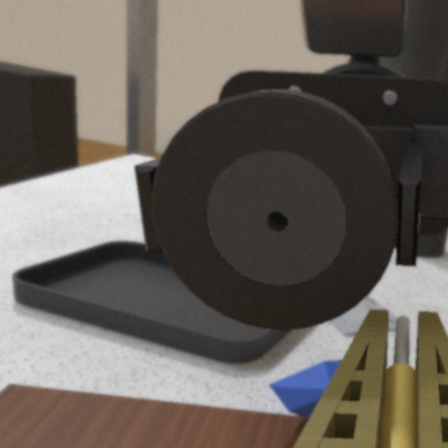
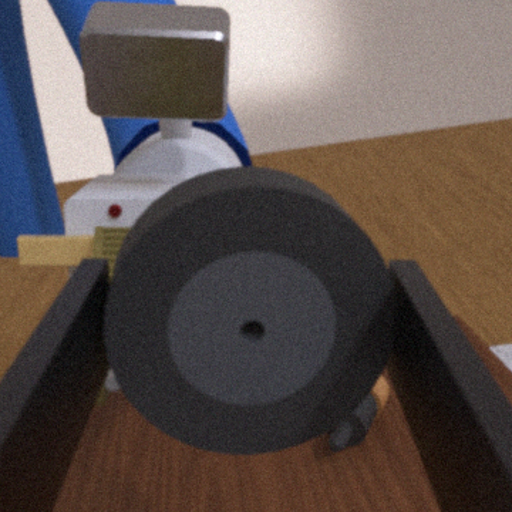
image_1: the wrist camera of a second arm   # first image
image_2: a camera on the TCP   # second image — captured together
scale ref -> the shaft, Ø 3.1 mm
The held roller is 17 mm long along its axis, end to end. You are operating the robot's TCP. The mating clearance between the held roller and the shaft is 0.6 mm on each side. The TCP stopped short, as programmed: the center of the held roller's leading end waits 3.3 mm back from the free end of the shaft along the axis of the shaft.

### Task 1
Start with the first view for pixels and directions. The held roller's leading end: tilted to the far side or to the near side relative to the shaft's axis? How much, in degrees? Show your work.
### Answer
Leading end at (277, 221)
10 mm back along its center line: (283, 210)
If it were straight, that would be at (287, 207)
The difference has a component of 3.7 px to the far side
At about 4.26 px/mm, that's 3.7 / 4.26 = 0.9 mm
Its back end leans asin(0.9 / 10) = 5° that way, so its leading end points to the near side
Final answer: 5° to the near side
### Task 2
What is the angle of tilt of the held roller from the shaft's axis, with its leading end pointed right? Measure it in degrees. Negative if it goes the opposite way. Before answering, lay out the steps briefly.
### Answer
Leading end at (277, 221)
10 mm back along its center line: (283, 210)
If it were straight, that would be at (287, 207)
The difference has a component of 2.9 px left
At about 4.62 px/mm, that's 2.9 / 4.62 = 0.6 mm
Its back end leans asin(0.6 / 10) = 3° that way, so its leading end points right
Final answer: 3
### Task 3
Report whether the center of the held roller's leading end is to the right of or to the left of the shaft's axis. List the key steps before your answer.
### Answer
Leading end at (277, 221), shaft at (403, 321)
Gap along the axis ≈ 3.3 mm
Pushed straight on, it lands at (273, 226)
Its miss has a component of 151.3 px left
Scale that way ≈ 4.84 px/mm
Offset = 151.3 / 4.84 = 31.3 mm
Final answer: left
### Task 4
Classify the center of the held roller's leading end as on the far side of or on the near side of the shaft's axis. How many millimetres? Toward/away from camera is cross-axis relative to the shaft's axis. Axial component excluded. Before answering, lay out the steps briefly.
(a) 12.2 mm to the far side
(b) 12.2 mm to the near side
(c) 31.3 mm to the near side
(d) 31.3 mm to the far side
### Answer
The first view: leading end at (277, 221), shaft at (403, 321)
The second view: leading end at (242, 295), shaft at (112, 384)
Let g be the gap along the axis, d the offset away from the first view's camera, and s the offset to the right in the first view
s ≈ -31.3 mm
In the first view it looks 19.5 mm out along the axis: 0.47 g - 0.85 d - 0.24 s = 19.5
In the second view it looks -24.0 mm out along the axis: 0.46 g + 0.71 d + 0.54 s = -24.0
Solving: g = 3.4 mm, d = -12.2 mm
Final answer: b
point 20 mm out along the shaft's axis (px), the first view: (404, 284)
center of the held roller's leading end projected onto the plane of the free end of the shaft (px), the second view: (242, 290)
